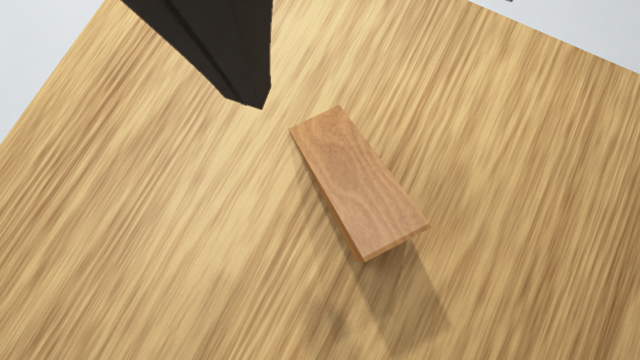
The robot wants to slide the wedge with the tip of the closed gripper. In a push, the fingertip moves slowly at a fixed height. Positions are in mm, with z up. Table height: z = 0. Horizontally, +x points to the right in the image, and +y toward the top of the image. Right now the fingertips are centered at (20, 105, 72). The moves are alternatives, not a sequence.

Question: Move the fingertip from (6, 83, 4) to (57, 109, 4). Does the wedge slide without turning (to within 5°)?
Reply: No

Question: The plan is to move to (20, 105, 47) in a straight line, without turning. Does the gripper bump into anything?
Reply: No

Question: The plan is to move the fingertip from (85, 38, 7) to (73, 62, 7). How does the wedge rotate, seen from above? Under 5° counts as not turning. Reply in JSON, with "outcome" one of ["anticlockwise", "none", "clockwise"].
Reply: {"outcome": "none"}

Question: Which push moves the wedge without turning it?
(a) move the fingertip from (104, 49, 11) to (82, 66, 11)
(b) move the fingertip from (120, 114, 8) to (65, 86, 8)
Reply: (a)

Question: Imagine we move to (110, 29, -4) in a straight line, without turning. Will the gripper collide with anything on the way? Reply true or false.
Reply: true

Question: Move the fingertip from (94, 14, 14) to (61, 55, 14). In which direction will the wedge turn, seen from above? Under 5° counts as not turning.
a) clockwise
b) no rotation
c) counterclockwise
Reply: a

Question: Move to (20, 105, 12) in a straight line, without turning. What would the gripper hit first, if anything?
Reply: Nothing

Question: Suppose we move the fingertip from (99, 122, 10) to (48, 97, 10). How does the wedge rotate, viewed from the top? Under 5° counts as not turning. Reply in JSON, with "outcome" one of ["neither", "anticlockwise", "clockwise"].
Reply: {"outcome": "anticlockwise"}

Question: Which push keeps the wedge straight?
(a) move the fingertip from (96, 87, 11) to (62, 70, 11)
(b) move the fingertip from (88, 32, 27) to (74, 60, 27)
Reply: (b)

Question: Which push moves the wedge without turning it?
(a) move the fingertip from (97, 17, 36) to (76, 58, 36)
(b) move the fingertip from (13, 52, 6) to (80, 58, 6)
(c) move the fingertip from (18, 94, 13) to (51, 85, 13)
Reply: (a)

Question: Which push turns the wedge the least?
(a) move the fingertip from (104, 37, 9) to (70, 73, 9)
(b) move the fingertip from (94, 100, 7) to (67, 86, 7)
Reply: (a)

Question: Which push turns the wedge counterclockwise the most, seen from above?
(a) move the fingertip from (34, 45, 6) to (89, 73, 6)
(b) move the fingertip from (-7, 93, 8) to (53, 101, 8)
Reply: (a)
